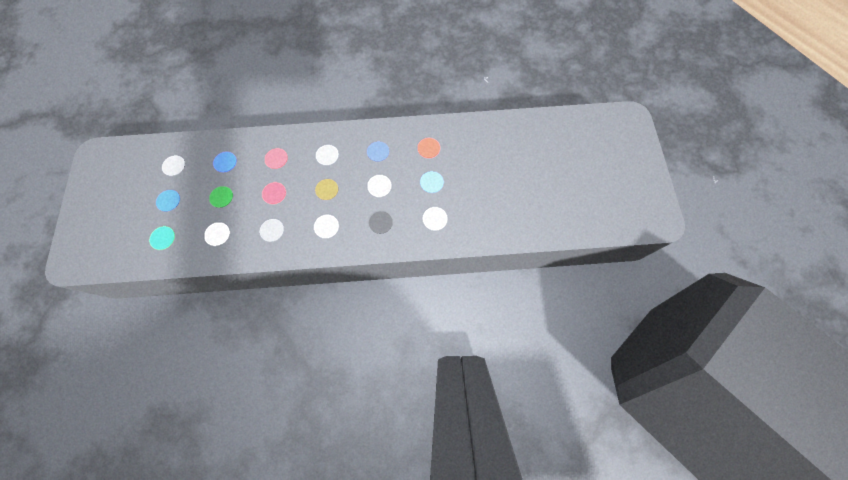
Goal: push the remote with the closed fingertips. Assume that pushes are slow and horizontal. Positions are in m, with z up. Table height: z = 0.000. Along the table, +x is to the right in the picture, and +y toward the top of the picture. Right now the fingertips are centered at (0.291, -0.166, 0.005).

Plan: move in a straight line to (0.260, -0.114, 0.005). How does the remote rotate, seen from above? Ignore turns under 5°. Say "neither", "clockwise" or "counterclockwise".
neither
